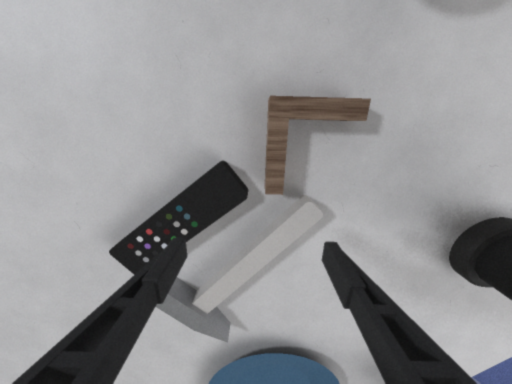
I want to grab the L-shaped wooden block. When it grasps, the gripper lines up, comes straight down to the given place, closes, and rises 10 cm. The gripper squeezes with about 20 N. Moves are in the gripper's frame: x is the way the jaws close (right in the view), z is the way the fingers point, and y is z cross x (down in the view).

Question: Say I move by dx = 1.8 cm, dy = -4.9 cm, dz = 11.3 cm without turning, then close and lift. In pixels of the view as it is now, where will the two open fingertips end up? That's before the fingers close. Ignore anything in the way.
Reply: [242, 131] and [311, 133]

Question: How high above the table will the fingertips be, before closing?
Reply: 2.0 cm

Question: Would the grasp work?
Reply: Yes

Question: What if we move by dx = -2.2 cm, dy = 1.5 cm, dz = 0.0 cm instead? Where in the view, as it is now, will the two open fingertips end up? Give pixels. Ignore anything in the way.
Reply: [145, 270] and [273, 274]

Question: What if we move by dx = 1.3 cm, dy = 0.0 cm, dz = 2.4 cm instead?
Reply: [222, 224] and [331, 227]

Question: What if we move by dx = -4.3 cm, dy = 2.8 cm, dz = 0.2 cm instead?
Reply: [113, 286] and [234, 290]

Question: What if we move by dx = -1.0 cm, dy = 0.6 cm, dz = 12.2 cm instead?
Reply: [217, 184] and [277, 185]
